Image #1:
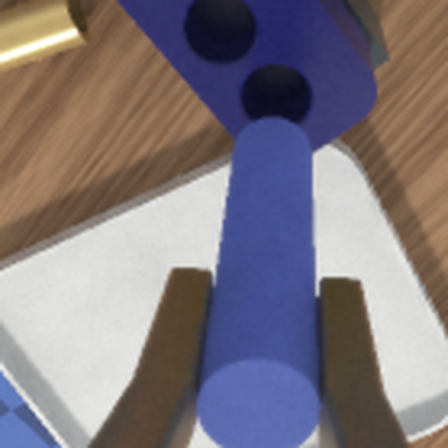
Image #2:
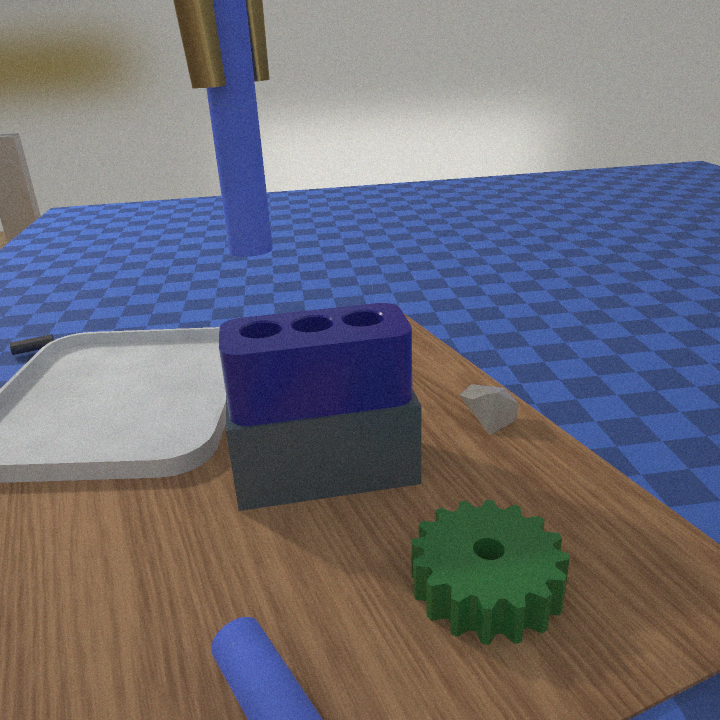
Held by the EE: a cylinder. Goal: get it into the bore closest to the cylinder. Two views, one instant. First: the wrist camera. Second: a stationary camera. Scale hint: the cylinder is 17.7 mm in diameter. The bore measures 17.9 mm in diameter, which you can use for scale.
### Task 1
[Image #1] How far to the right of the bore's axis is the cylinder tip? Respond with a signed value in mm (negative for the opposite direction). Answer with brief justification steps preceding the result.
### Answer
Tip at (272, 154), bore at (276, 98)
Gap along the axis ≈ 35.5 mm
Pushed straight in, it lands at (276, 99)
Its miss has a component of 0.4 px to the right
Scale that way ≈ 3.91 px/mm
Offset = 0.4 / 3.91 = 0.1 mm
So: 0.1
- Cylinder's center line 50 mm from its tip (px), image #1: (266, 266)
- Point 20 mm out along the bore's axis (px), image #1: (274, 128)
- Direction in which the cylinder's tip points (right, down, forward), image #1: [0.00, -0.49, 0.87]
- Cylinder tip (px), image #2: (251, 250)
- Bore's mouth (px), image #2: (260, 329)
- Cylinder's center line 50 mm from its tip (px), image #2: (235, 121)
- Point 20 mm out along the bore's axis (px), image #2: (255, 285)
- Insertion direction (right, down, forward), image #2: [0.04, 0.89, 0.45]
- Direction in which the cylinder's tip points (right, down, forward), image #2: [0.05, 0.89, 0.45]
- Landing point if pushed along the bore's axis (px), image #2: (260, 329)
